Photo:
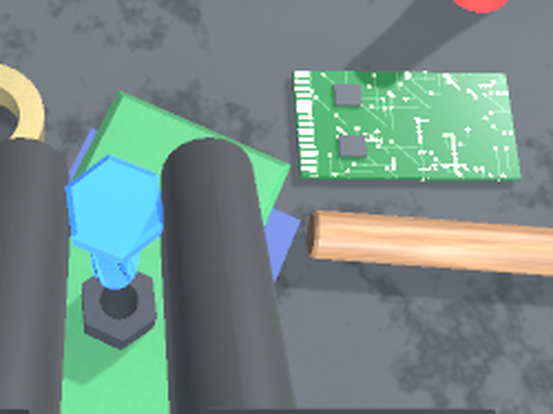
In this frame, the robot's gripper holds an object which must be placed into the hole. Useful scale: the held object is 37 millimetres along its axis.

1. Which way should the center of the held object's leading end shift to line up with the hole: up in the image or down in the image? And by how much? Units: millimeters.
5.0 mm up
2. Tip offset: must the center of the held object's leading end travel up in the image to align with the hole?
yes
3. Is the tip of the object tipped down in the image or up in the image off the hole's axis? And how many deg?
7 degrees up
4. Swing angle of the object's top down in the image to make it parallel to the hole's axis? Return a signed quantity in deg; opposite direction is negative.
-7
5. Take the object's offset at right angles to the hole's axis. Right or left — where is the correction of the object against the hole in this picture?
Right
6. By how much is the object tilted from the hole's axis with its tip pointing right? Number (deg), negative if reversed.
3
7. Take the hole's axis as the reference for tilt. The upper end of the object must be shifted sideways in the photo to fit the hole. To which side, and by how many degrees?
Right, 3°
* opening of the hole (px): [119, 300]
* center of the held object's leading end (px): [114, 267]
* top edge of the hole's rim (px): [119, 281]
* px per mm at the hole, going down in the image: 5.9
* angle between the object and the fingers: 50 degrees
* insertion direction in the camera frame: [-0.04, 0.36, 0.93]
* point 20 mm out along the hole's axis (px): [125, 266]
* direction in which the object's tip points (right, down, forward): [0.00, 0.25, 0.97]
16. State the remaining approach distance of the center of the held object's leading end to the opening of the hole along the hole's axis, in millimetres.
Unclear from nearly end-on: about 27 to 47 mm. A side view would help.
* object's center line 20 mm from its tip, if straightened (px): [122, 218]
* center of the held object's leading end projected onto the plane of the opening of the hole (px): [105, 330]
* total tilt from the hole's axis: 7 degrees
